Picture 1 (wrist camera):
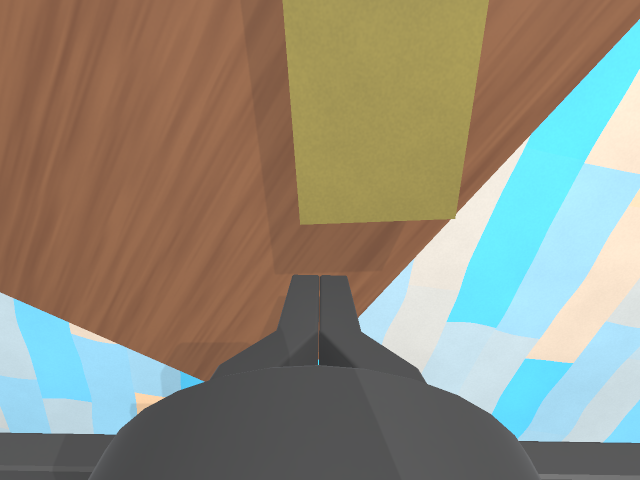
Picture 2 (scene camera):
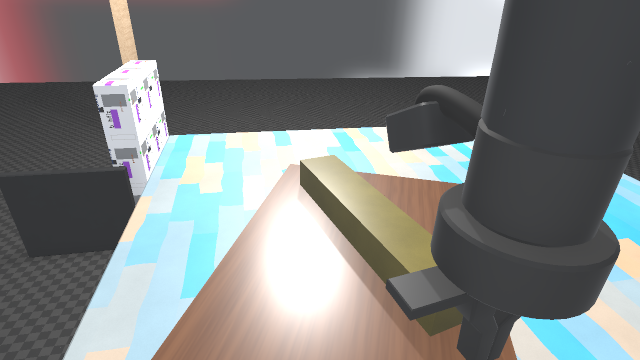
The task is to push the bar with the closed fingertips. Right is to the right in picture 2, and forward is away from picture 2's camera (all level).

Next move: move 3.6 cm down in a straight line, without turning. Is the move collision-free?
No.
